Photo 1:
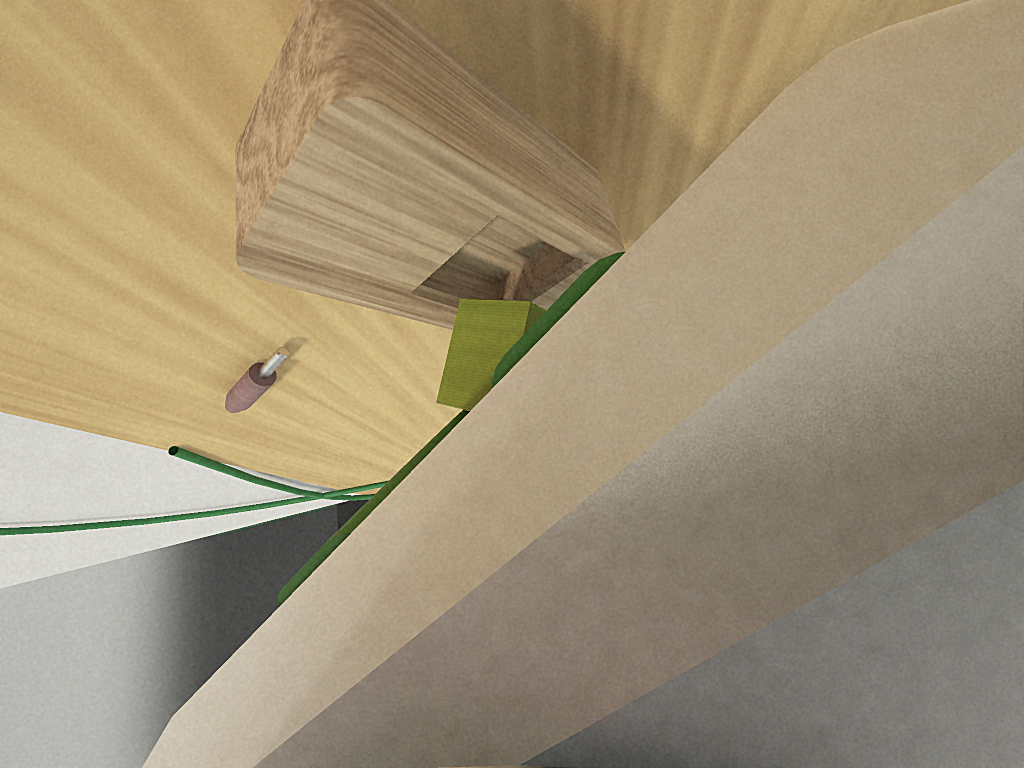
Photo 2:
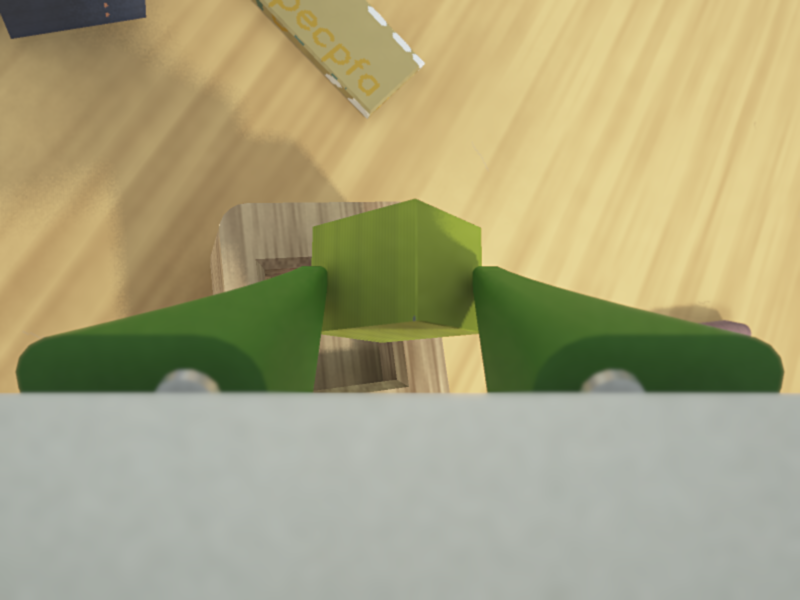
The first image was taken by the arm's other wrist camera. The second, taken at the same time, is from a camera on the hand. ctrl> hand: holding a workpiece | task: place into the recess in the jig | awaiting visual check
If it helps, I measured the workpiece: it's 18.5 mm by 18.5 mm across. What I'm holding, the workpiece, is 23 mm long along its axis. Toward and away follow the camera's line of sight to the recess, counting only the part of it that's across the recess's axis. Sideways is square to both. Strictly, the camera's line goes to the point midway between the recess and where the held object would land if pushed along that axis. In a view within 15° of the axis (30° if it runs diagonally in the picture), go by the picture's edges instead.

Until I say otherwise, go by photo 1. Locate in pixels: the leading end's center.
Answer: (519, 313)

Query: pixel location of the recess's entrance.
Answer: (500, 278)

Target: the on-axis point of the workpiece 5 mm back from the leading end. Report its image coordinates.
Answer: (514, 335)

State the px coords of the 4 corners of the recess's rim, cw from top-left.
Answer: (421, 291), (498, 223), (577, 264), (501, 317)

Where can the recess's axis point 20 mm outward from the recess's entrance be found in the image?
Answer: (519, 364)

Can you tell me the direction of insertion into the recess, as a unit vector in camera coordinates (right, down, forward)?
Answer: [-0.20, -0.92, 0.33]

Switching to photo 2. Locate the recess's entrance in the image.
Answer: (334, 324)

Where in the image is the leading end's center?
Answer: (348, 287)

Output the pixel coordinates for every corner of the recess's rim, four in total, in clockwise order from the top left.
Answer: (265, 267), (384, 261), (400, 379), (279, 395)

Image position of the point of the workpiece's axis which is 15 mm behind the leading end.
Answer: (413, 276)

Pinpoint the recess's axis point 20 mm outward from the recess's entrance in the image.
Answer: (367, 308)

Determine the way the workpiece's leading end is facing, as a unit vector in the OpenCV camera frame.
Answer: [-0.78, 0.11, 0.62]

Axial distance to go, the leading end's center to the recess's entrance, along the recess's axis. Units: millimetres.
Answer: 6.0 mm

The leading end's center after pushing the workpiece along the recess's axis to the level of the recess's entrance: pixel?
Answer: (339, 293)

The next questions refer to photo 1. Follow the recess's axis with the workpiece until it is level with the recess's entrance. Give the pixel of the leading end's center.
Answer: (514, 289)

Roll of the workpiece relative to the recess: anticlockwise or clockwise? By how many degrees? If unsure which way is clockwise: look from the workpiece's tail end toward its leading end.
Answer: 8° clockwise

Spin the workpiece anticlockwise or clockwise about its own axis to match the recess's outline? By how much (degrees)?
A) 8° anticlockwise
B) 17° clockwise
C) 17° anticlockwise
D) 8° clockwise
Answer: A

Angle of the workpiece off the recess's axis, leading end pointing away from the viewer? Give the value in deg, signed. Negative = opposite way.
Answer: -16

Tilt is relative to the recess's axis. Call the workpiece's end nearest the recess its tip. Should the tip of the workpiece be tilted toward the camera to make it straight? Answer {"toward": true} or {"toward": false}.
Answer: {"toward": false}

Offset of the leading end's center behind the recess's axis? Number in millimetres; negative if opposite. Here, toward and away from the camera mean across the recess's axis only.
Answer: 5.7

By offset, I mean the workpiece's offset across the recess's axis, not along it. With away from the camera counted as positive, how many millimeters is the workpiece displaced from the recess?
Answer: 5.7 mm

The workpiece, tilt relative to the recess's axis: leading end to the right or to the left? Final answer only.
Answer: right

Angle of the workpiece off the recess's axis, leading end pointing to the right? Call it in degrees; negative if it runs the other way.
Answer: 26
